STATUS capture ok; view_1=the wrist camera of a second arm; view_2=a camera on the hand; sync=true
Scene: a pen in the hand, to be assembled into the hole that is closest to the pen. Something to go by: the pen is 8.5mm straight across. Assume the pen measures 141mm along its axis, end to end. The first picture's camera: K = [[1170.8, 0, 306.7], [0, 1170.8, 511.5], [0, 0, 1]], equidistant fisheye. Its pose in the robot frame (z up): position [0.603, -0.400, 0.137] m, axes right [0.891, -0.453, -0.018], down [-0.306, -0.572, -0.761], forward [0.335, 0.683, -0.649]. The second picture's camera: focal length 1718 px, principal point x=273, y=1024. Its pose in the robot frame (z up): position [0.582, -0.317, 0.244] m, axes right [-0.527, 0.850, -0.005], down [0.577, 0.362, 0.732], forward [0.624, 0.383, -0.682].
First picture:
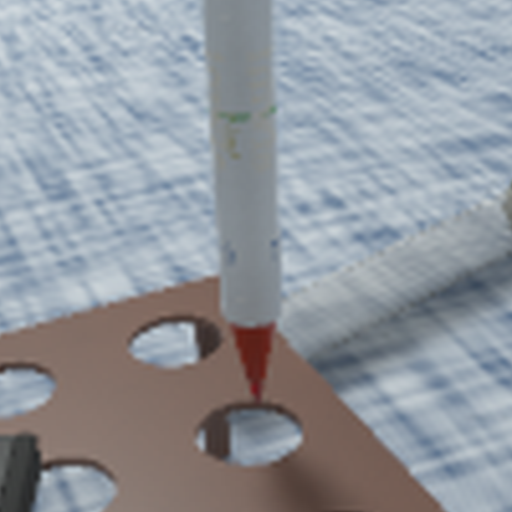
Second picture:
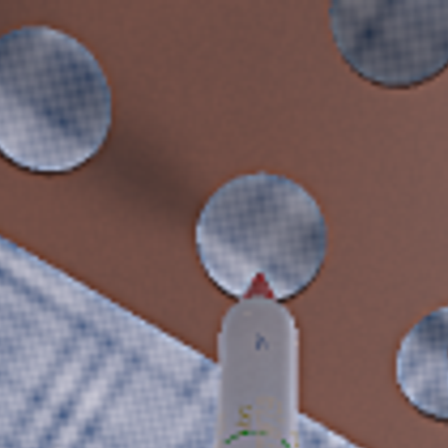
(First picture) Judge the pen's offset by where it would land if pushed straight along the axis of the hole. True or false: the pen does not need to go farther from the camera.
True
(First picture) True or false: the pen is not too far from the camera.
False
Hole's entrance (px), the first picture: x=249, y=431
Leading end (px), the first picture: x=257, y=400
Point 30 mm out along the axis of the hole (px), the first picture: x=238, y=249
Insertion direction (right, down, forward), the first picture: [0.02, 0.76, 0.65]
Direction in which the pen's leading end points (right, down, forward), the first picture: [0.02, 0.76, 0.65]
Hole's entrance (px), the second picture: x=261, y=242
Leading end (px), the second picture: x=259, y=275
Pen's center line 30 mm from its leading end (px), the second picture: x=256, y=397
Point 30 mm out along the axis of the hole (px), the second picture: x=259, y=359
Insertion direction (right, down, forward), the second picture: [0.00, -0.73, 0.68]
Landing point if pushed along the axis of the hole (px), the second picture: x=260, y=260
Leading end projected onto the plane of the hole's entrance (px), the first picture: x=258, y=424
